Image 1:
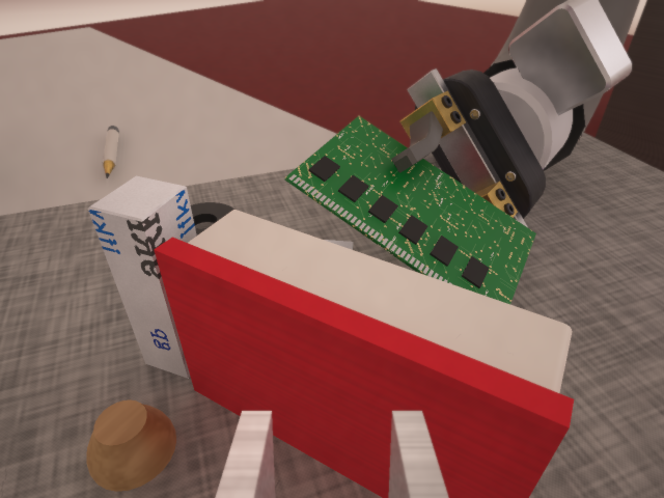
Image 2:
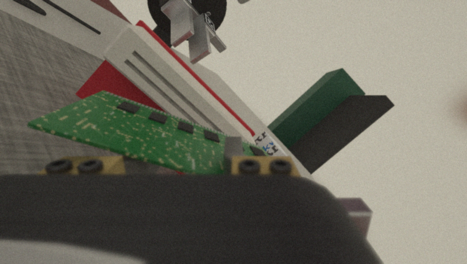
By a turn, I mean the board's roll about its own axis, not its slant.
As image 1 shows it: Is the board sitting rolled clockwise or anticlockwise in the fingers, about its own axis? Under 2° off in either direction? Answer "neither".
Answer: anticlockwise
